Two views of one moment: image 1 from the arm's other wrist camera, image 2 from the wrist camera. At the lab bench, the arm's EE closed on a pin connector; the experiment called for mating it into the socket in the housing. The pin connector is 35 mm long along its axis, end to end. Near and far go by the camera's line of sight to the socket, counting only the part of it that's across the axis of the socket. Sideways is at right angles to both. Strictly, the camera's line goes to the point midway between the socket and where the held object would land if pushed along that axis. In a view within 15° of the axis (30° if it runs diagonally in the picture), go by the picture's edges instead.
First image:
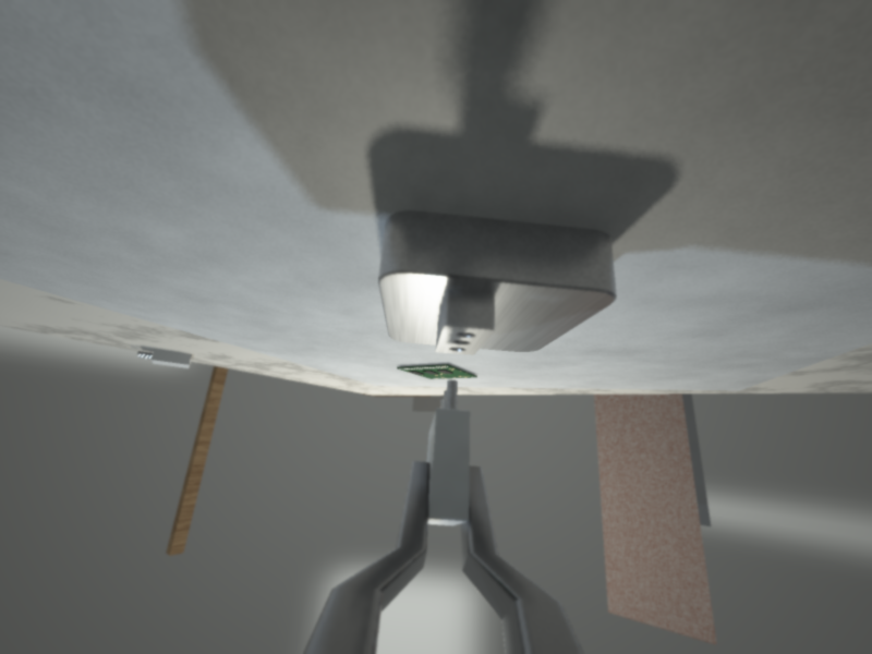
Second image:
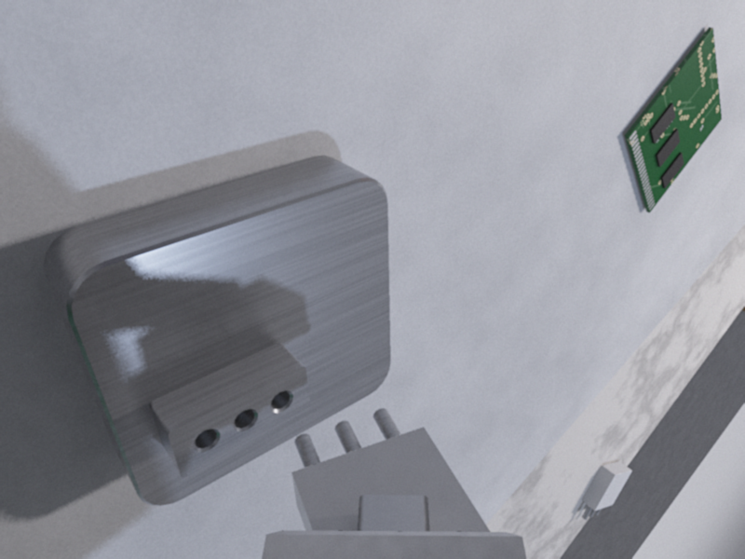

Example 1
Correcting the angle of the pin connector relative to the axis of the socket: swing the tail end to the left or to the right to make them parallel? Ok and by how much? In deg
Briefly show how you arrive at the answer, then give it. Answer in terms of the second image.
Tip at (342, 426)
10 mm back along its center line: (361, 465)
If it were straight, that would be at (373, 459)
The difference has a component of 13.6 px to the left
At about 5.65 px/mm, that's 13.6 / 5.65 = 2.4 mm
Its tail end leans asin(2.4 / 10) = 14° that way, so its tip points to the right
Final answer: 14° right
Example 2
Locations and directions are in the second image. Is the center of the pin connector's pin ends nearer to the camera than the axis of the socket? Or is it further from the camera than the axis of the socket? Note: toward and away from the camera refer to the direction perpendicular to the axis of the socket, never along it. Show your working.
The second image: tip at (342, 426), socket at (245, 420)
The first image: tip at (448, 391), socket at (461, 342)
Let g be the gap along the axis, d the offset away from the second image's camera, and s the offset to the right in the second image
s ≈ 12.9 mm
In the second image it looks 12.6 mm out along the axis: 0.74 g + 0.67 d - 0.05 s = 12.6
In the first image it looks -3.1 mm across the axis (right is positive): -0.97 d + 0.24 s = -3.1
Solving: g = 12.1 mm, d = 6.4 mm
Final answer: further
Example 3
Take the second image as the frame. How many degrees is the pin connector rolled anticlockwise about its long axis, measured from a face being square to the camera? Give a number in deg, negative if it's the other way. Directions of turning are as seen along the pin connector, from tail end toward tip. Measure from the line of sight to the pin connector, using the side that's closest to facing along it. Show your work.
Across its tip, its midline runs from (295, 442) to (387, 411)
Square to the camera, that would run from (297, 449) to (385, 403)
So it's rolled about 15° clockwise
Final answer: -15
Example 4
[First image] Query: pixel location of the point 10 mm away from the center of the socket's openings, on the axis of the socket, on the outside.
(459, 378)
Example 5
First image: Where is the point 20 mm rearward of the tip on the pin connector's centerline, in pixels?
(445, 459)
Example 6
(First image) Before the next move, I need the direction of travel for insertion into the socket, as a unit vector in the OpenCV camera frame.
[0.07, -0.95, 0.29]
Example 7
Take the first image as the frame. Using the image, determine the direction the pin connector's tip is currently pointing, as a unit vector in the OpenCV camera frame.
[0.06, -0.85, 0.53]
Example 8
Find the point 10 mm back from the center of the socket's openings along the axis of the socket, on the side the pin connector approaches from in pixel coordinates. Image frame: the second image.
(270, 452)
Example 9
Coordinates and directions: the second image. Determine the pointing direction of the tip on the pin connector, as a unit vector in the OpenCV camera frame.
[-0.39, -0.51, 0.76]
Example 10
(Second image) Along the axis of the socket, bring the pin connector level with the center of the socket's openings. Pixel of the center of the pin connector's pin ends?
(309, 392)
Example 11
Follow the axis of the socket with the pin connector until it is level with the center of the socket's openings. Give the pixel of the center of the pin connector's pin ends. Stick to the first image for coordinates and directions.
(451, 353)
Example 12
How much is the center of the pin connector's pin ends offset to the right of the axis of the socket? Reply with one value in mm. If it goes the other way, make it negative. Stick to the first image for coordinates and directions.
-2.9
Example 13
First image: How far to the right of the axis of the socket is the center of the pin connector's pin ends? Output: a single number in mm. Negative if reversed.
-2.9
